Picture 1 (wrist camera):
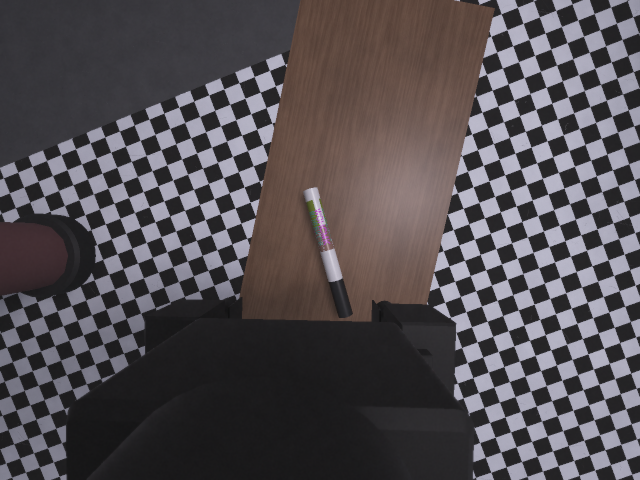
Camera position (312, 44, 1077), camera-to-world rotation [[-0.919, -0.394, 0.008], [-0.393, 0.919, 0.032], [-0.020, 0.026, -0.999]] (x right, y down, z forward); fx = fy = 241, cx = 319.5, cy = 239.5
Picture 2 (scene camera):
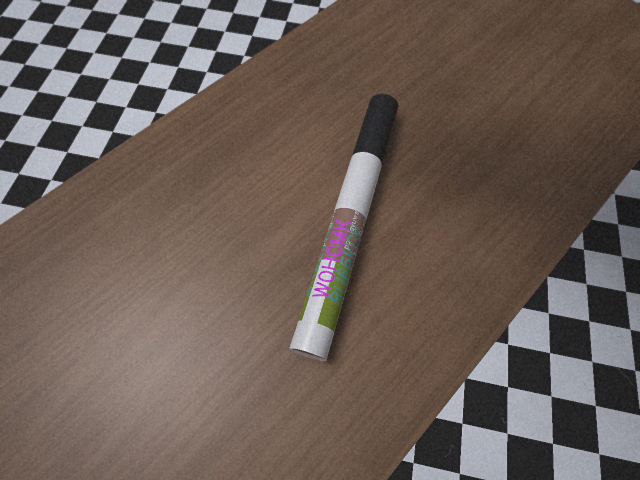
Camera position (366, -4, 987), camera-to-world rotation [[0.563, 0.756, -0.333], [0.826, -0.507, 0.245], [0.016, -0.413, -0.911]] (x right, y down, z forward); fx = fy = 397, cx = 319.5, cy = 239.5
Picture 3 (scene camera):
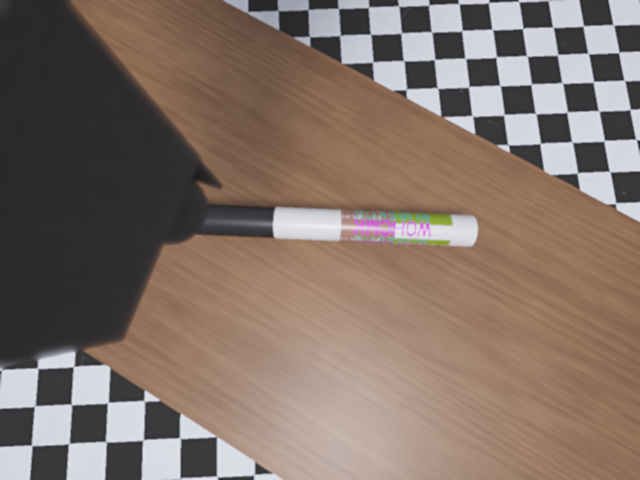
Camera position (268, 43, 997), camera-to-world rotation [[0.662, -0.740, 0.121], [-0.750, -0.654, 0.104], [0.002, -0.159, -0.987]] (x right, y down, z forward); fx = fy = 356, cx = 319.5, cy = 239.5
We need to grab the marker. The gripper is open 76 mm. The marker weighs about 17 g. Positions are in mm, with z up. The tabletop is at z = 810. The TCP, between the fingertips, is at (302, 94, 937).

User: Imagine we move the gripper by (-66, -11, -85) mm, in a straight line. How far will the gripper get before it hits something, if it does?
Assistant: All the way

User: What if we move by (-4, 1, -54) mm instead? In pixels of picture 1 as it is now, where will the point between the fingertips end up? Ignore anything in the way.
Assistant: (315, 298)

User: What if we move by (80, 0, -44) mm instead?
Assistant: (215, 257)

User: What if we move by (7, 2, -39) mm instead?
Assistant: (300, 299)

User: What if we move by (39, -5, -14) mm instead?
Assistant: (255, 279)
